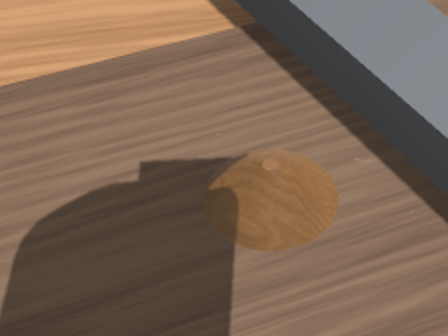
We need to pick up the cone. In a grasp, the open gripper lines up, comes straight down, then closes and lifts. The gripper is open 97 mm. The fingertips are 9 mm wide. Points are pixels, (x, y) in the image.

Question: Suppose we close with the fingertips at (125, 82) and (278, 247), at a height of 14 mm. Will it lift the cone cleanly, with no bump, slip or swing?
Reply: No.
